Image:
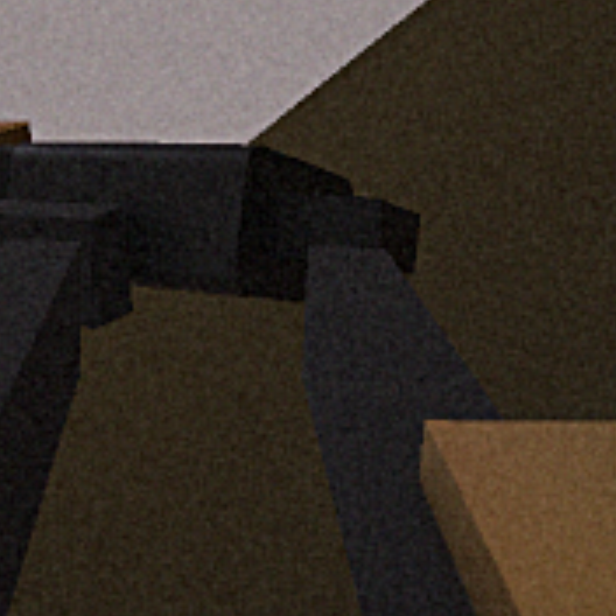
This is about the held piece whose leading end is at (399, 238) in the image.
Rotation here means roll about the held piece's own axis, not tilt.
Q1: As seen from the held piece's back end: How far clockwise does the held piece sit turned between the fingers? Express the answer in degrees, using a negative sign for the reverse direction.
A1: -20
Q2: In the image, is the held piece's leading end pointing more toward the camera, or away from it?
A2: Toward
